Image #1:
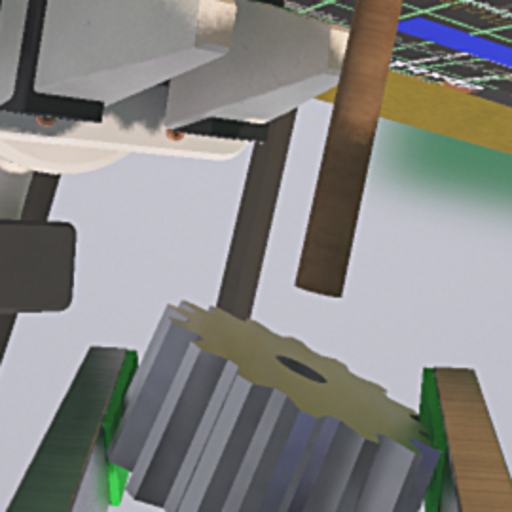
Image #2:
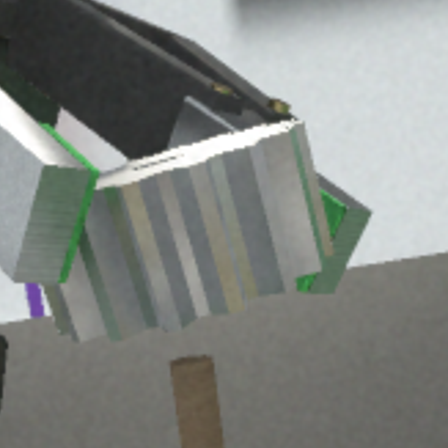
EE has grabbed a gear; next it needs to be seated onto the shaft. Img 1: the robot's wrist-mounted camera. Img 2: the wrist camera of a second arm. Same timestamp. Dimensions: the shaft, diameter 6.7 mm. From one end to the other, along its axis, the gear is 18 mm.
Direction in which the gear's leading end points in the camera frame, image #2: [0.27, 0.90, 0.33]
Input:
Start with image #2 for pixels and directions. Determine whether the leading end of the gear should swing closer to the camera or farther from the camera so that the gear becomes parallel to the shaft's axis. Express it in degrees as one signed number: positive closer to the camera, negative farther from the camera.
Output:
7.1
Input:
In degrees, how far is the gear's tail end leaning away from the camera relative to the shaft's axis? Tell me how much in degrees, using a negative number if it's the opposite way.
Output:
-7.1
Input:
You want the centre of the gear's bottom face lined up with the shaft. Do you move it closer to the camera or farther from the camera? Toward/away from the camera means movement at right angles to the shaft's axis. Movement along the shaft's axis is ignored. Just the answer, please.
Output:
Farther
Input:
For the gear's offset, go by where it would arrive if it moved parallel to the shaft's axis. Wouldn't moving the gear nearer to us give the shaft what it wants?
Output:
No
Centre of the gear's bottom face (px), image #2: [194, 287]
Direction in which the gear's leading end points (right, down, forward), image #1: [0.41, -0.90, 0.15]
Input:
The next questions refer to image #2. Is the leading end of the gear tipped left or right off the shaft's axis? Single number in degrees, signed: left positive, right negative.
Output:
-8.8
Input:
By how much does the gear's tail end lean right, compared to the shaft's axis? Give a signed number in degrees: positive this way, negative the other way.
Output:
-8.8
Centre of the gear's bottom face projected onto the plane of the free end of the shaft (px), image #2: [204, 361]
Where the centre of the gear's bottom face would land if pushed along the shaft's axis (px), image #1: [318, 289]
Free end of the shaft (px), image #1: [318, 291]
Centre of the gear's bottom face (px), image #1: [301, 369]
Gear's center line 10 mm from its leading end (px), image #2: [174, 221]
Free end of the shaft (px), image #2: [191, 360]
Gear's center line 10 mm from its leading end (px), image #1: [271, 439]
